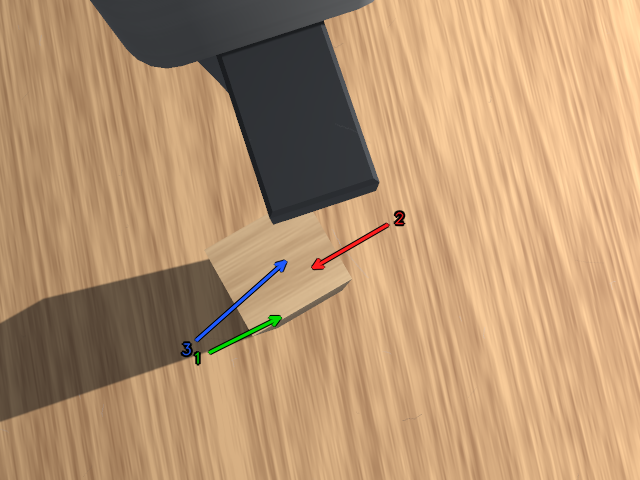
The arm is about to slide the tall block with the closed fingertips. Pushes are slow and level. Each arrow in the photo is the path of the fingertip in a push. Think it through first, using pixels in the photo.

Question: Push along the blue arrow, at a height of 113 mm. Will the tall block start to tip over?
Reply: Center of mass: (287, 274)
Path: (196, 339) to (284, 262)
The push is 113 mm up, and the edge of the base is 19 mm past the center of mass.
Tipping takes table friction over about 0.2, and most tables have more.
Answer: Yes.
